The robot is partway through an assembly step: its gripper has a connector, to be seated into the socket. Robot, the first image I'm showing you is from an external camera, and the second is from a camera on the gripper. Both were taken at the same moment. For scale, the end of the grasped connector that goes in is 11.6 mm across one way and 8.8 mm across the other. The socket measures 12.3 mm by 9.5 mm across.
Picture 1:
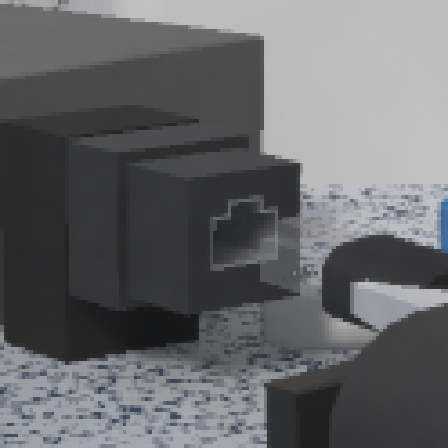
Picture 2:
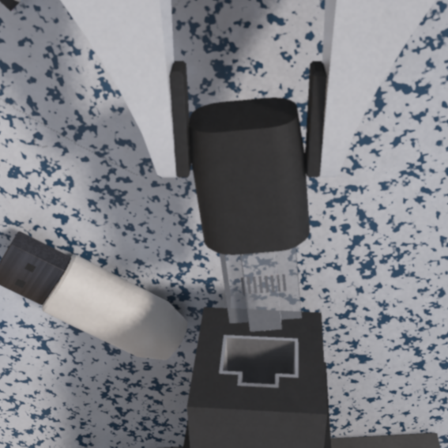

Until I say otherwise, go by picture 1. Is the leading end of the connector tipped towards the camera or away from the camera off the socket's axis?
towards
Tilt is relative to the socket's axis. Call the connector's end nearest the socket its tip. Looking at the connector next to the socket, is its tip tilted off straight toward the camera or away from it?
Its tip is tilted off toward the camera.
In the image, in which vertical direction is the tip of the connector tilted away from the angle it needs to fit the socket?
Up
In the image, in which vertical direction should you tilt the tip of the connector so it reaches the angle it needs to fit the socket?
Down
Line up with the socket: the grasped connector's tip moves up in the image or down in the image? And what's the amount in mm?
up, 0.2 mm
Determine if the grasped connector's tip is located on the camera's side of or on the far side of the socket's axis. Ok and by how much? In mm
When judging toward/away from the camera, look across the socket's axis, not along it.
camera's side, 0.8 mm
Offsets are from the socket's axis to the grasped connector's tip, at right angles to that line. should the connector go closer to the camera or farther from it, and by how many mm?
farther from the camera, 0.8 mm
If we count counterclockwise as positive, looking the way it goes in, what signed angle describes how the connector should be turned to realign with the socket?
-4°
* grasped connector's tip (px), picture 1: (286, 251)
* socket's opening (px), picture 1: (244, 238)
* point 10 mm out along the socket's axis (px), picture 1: (284, 249)
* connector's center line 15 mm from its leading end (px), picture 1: (356, 274)
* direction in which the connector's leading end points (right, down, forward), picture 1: [-0.65, -0.28, 0.70]
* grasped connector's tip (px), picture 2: (265, 307)
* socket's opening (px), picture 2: (259, 355)
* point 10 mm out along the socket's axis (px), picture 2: (260, 314)
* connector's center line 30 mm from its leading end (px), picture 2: (246, 145)
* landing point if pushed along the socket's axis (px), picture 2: (264, 356)
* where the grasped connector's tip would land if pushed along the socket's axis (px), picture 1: (240, 239)
